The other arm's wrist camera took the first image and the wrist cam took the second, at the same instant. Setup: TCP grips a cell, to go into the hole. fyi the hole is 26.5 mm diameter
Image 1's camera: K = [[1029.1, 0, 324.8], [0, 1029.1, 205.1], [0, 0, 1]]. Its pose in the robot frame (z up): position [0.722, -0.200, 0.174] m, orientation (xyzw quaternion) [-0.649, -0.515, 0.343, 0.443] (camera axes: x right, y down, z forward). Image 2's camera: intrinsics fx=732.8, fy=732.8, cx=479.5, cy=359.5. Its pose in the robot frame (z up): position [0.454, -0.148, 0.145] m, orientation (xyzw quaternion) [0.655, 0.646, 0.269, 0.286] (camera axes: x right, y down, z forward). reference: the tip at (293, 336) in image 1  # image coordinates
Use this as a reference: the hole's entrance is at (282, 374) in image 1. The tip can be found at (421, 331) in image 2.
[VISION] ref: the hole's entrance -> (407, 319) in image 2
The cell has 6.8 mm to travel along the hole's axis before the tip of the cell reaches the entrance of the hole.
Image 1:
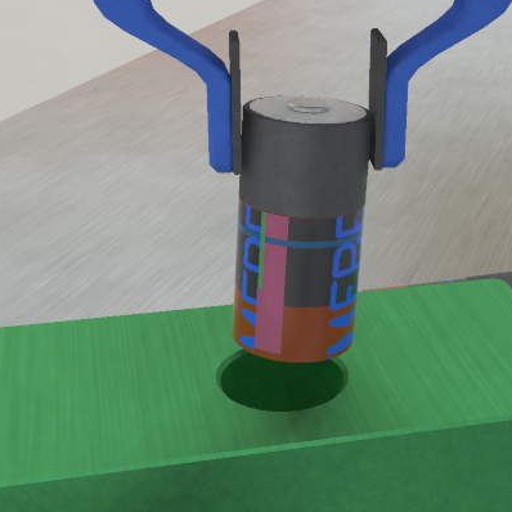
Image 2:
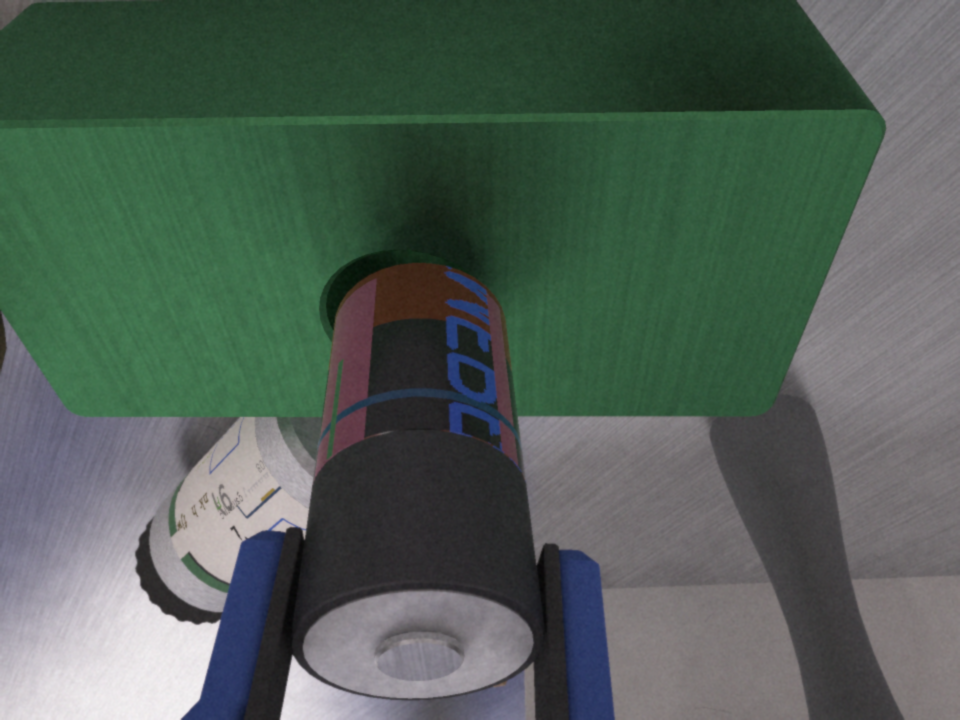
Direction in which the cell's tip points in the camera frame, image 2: [-0.06, -0.68, 0.73]
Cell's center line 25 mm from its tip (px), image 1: (300, 226)
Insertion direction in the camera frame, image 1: [-0.01, 0.93, 0.37]
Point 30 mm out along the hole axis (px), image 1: (281, 246)

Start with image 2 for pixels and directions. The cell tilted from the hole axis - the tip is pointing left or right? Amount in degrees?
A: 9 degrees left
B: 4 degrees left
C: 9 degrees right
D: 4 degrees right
B

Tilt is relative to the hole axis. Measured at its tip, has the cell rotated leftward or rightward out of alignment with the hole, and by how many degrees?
Leftward, 4°
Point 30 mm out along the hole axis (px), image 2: (387, 472)

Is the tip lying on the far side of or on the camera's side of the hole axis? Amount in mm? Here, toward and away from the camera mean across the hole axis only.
4.3 mm to the camera's side

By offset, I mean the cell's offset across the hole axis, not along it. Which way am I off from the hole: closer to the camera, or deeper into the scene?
Closer to the camera.

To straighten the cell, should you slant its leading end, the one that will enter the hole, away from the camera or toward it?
toward

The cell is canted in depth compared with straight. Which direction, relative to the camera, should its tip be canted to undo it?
Toward the camera
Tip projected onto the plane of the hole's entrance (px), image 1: (293, 364)
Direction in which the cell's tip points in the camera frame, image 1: [-0.07, 0.95, 0.31]
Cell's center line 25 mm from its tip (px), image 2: (420, 459)
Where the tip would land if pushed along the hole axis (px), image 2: (424, 301)

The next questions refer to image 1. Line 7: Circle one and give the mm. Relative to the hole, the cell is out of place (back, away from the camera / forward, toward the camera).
Back, away from the camera, 4.3 mm

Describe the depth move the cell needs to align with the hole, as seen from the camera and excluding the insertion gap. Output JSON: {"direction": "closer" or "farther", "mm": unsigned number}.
{"direction": "closer", "mm": 4.3}
